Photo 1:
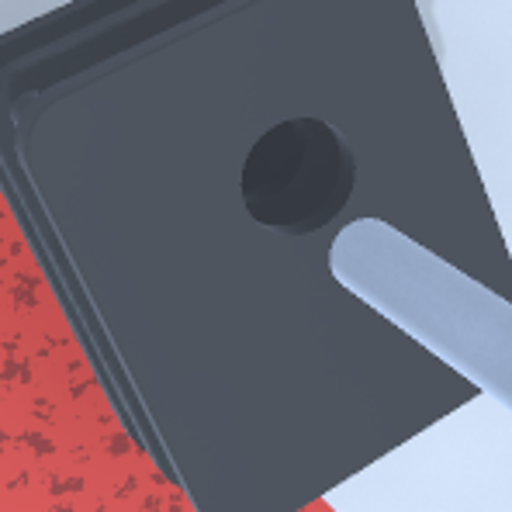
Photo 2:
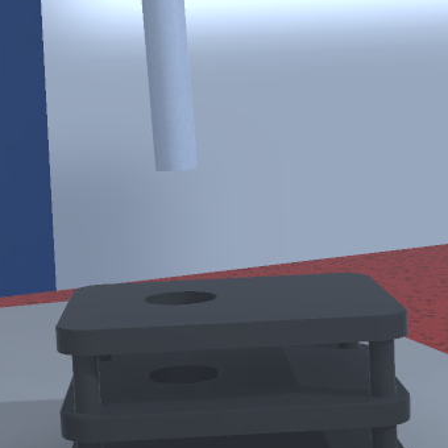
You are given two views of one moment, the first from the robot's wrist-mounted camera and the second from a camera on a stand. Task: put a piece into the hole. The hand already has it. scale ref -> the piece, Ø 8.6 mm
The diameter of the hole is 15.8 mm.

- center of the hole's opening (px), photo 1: (299, 176)
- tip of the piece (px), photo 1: (364, 254)
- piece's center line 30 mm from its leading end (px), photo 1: (476, 332)
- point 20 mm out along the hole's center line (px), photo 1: (364, 217)
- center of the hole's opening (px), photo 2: (180, 297)
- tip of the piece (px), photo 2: (176, 168)
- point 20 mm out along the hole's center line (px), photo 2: (176, 204)
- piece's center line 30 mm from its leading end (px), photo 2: (164, 22)
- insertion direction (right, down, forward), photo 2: [0.04, 1.00, 0.08]
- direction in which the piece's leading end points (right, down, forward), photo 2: [0.08, 0.99, 0.11]
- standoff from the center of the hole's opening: 27.8 mm
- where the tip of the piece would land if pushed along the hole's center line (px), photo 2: (182, 301)
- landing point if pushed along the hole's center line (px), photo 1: (273, 193)
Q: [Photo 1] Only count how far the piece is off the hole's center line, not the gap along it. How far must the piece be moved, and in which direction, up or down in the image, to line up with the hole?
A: 1.7 mm up
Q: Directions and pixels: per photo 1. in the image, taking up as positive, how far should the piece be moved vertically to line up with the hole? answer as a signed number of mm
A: +1.7 mm
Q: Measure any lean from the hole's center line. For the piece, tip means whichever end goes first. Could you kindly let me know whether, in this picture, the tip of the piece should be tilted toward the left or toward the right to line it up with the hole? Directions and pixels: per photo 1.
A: The tip should be tilted toward the left.
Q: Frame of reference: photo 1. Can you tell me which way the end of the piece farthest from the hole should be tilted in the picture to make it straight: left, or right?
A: Right
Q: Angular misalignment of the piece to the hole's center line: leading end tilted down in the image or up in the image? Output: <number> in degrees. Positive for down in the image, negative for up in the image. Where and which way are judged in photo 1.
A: 1
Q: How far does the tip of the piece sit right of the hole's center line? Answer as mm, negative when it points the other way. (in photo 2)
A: 0.4
